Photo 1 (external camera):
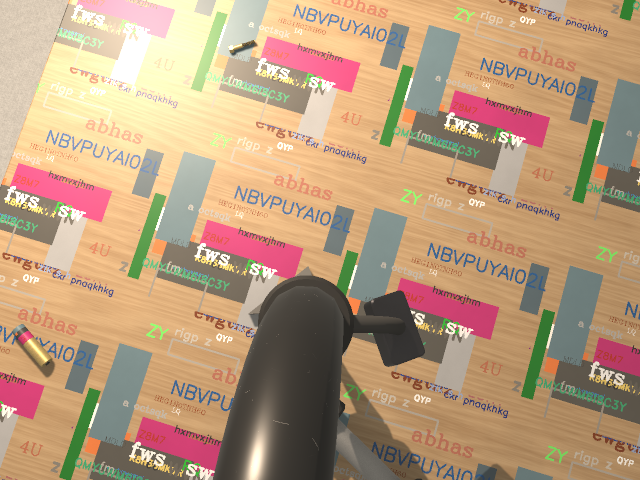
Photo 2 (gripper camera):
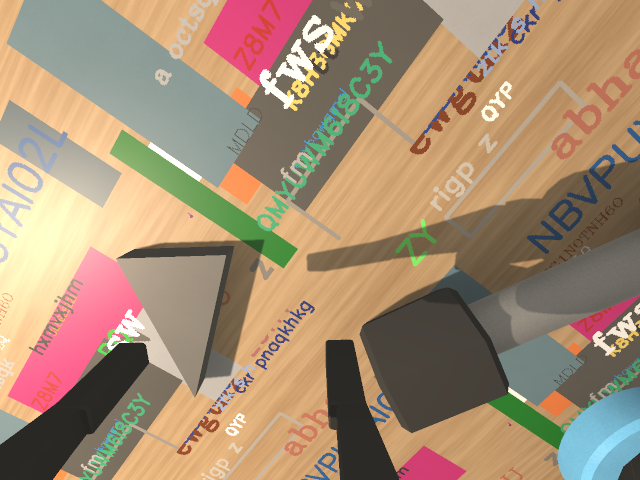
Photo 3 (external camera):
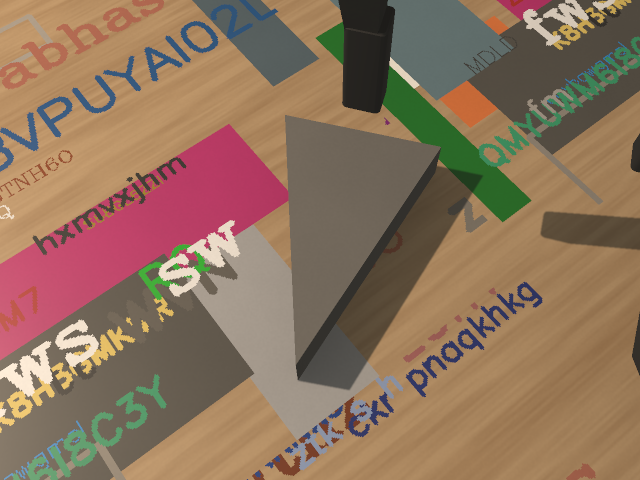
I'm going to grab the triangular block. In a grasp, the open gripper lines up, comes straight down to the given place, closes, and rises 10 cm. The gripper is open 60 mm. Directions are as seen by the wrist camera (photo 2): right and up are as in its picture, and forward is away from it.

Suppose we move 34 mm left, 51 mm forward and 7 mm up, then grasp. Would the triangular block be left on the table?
No

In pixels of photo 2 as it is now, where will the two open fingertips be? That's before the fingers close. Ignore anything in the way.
(137, 301) and (256, 300)

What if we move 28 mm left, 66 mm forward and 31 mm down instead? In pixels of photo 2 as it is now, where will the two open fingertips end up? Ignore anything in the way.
(163, 365) and (272, 364)

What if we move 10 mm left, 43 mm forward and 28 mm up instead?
(177, 262) and (302, 260)

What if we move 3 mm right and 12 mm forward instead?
(173, 341) and (332, 339)

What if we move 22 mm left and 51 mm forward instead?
(161, 315) and (279, 314)
